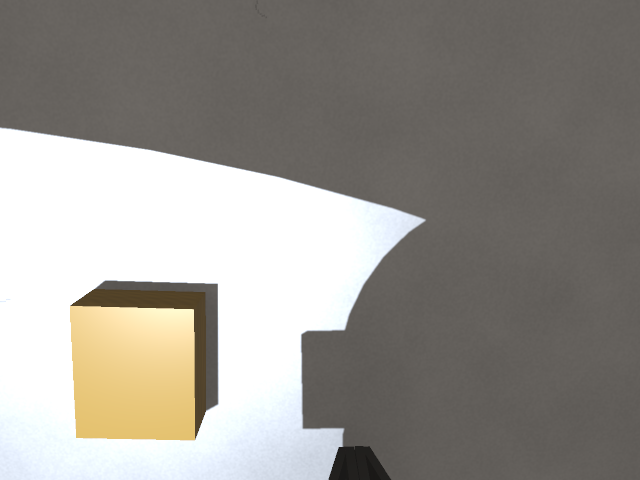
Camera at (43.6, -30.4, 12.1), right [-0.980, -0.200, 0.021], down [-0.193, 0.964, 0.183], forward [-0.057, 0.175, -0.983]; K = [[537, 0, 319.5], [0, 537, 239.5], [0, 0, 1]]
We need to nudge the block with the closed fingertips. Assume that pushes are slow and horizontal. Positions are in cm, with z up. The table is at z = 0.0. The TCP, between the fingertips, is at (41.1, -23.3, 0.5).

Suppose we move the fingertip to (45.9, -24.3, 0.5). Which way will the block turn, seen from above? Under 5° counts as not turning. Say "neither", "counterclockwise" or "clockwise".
clockwise
